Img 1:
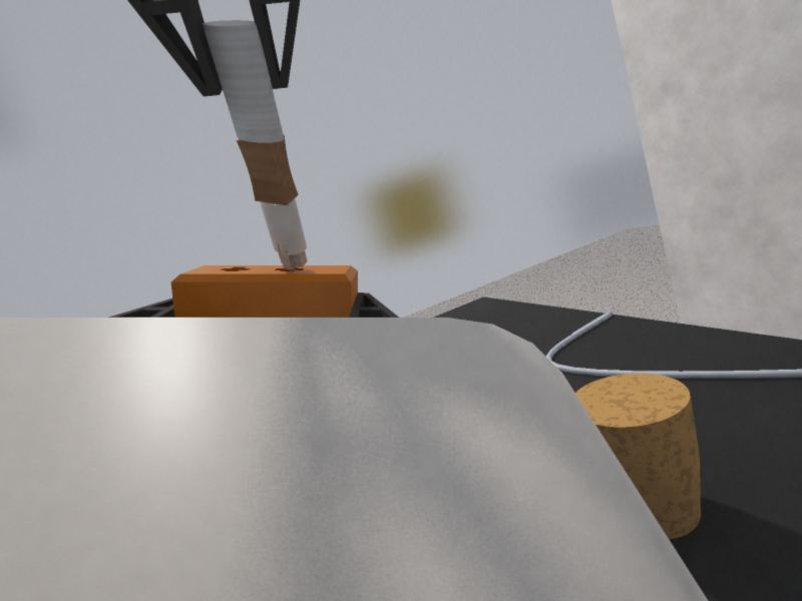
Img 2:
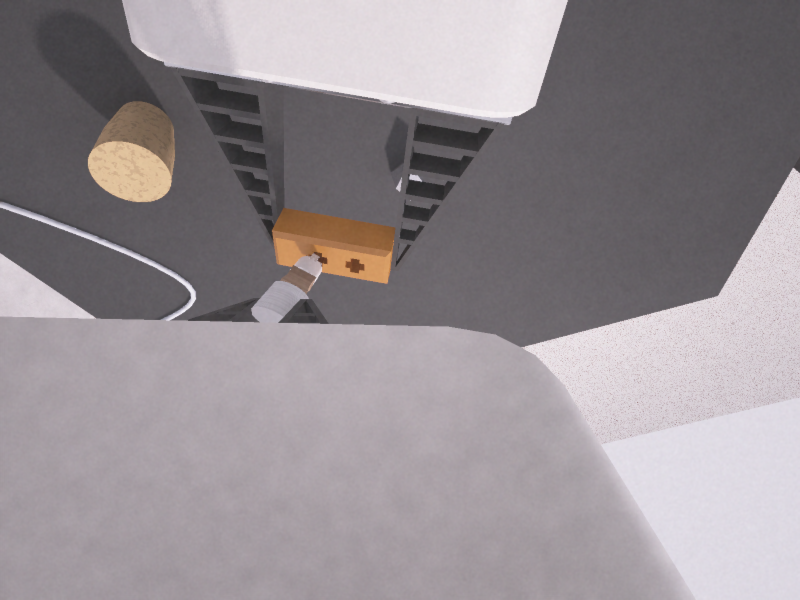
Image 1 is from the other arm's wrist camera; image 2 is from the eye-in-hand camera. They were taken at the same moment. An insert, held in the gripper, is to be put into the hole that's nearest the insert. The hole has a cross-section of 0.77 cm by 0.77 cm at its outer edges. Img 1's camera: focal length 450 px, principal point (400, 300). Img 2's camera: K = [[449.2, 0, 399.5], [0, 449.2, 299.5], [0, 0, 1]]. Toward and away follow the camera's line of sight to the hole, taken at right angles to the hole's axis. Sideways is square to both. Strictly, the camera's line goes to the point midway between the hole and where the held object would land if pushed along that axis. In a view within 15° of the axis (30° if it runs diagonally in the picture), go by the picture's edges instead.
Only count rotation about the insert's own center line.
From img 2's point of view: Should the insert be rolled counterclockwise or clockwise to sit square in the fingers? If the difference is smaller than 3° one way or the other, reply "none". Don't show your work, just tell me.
counterclockwise
